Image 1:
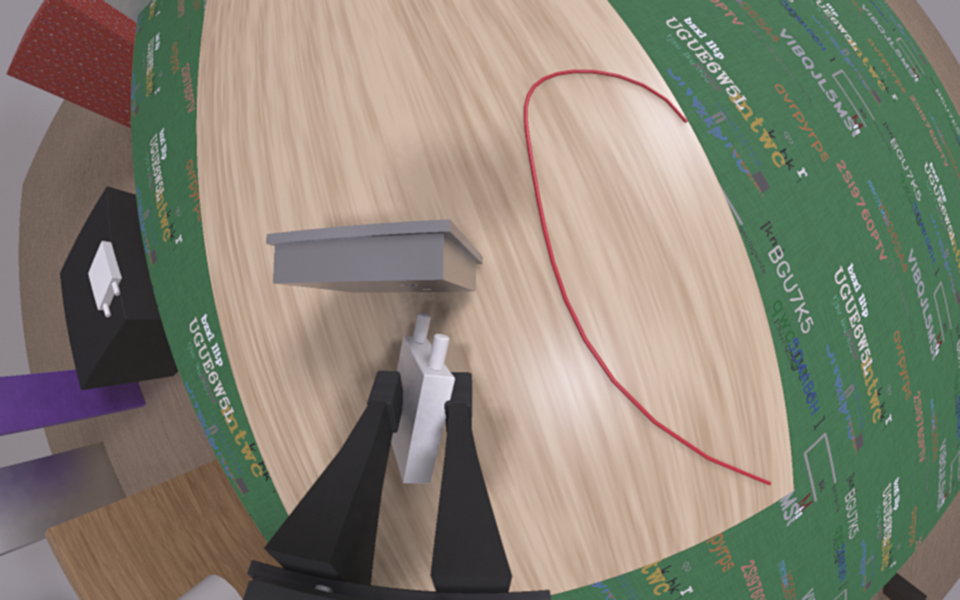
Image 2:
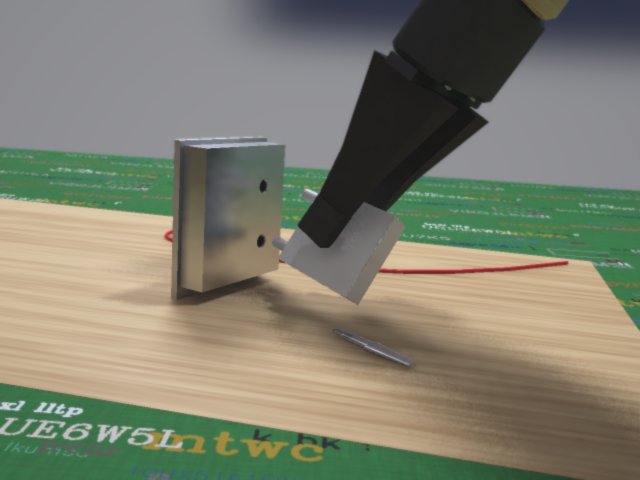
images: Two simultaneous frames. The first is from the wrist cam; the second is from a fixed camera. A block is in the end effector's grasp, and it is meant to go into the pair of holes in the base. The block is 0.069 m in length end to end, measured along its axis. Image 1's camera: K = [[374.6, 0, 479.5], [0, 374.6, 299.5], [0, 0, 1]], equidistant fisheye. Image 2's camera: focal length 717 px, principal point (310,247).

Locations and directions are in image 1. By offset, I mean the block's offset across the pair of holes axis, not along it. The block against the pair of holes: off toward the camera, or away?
toward the camera
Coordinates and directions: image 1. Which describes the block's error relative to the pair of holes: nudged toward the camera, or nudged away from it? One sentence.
It's nudged toward the camera.
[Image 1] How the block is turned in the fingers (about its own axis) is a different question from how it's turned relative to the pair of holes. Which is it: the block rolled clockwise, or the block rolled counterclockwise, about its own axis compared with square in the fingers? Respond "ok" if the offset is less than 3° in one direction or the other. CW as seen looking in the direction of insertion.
Clockwise
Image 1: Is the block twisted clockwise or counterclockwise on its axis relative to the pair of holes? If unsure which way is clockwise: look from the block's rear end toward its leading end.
Clockwise
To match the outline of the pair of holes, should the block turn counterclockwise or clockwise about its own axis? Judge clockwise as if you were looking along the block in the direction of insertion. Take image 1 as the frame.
Counterclockwise
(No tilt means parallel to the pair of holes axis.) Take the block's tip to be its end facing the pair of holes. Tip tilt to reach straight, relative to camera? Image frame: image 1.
12.8° away from the camera.
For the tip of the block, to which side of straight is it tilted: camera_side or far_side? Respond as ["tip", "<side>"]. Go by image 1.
["tip", "camera_side"]
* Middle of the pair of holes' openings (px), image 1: (421,287)
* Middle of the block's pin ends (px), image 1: (432,324)
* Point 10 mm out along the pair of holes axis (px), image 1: (421,310)
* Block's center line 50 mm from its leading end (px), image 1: (412,421)
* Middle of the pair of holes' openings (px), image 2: (262,214)
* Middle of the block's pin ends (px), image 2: (290,217)
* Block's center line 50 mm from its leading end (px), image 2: (350,247)
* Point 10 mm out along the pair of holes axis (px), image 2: (276,216)
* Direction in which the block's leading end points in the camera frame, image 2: [-0.65, -0.35, 0.67]
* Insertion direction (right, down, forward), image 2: [-0.84, -0.17, 0.52]
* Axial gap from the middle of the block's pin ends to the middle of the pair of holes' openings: 16.2 mm
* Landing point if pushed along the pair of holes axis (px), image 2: (267,213)
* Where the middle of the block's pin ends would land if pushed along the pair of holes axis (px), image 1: (432,287)
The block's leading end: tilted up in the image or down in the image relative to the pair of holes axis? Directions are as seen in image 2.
Up
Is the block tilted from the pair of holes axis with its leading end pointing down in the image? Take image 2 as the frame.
No
